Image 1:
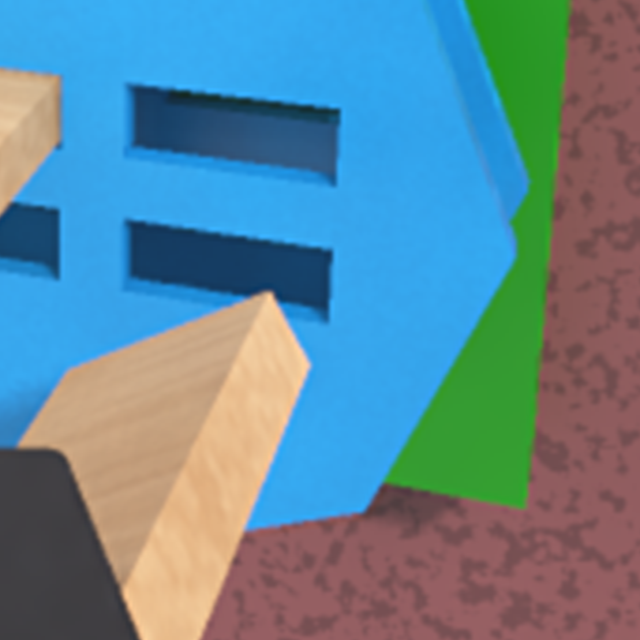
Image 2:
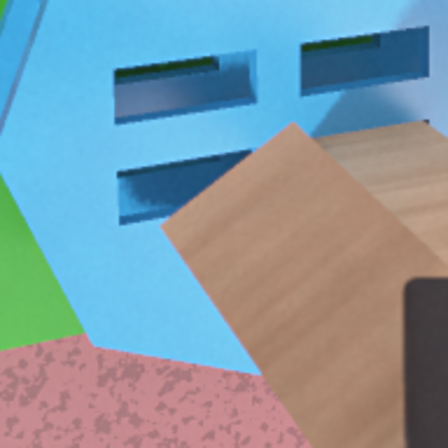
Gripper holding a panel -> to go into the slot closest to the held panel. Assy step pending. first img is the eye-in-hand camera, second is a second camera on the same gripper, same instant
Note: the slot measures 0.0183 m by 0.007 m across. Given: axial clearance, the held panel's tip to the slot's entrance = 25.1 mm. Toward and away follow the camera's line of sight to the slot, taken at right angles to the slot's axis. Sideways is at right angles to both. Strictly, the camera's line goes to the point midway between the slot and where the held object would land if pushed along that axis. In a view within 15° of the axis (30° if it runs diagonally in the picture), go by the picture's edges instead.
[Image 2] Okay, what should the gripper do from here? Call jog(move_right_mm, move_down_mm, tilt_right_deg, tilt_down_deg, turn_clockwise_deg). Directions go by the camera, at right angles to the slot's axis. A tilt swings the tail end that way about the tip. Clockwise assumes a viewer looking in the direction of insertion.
jog(2.2, -3.7, 0, -2, 31)
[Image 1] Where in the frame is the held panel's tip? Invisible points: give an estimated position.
(186, 366)
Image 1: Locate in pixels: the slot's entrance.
(224, 270)
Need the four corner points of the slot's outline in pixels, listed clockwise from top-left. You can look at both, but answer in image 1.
(122, 218), (332, 249), (328, 324), (120, 290)
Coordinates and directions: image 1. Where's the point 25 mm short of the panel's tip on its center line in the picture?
(98, 529)
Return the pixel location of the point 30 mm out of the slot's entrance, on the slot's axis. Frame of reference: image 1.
(140, 436)
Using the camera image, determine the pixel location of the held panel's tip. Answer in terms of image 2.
(240, 193)
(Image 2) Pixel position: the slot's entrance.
(186, 86)
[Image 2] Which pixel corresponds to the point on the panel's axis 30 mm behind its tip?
(361, 333)
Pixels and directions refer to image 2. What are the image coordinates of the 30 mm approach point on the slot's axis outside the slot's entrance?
(277, 172)
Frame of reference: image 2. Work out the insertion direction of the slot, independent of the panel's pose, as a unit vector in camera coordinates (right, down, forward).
[-0.39, -0.16, 0.91]
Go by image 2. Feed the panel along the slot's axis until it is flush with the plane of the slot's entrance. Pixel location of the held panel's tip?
(170, 118)
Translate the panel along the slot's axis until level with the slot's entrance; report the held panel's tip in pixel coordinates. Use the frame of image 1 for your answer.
(251, 235)
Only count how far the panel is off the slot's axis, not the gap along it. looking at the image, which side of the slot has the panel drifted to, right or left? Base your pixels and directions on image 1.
right
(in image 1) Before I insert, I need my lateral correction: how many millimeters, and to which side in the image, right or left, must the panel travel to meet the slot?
0.7 mm, left
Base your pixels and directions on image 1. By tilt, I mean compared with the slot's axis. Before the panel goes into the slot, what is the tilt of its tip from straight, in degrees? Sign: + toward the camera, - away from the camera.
-2°
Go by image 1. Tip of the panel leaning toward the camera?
No
